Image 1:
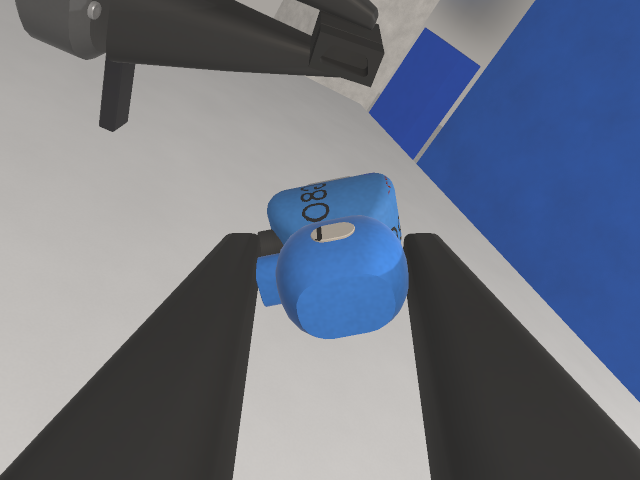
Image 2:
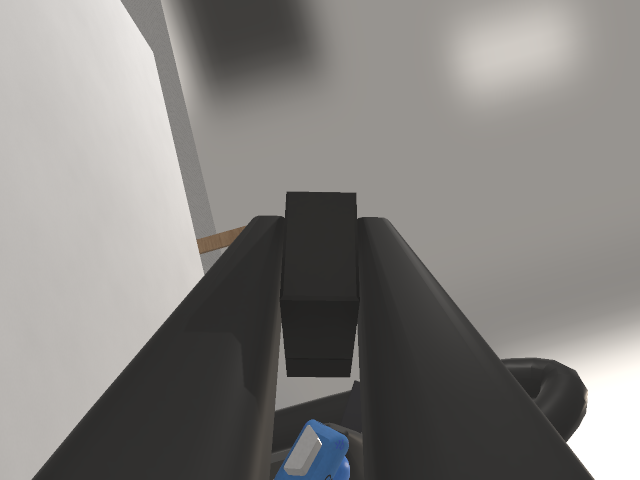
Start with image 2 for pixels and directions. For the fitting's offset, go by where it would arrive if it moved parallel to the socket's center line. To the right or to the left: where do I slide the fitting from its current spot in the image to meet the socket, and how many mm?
To the right, 4 mm
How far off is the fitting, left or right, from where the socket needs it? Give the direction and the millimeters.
4 mm left
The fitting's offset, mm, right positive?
-4 mm
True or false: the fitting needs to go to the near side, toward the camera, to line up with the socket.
False
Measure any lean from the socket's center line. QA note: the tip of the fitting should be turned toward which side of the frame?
Right
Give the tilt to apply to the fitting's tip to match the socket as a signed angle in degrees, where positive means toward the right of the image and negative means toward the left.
+10°
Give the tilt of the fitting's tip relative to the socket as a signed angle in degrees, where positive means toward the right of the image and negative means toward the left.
-10°
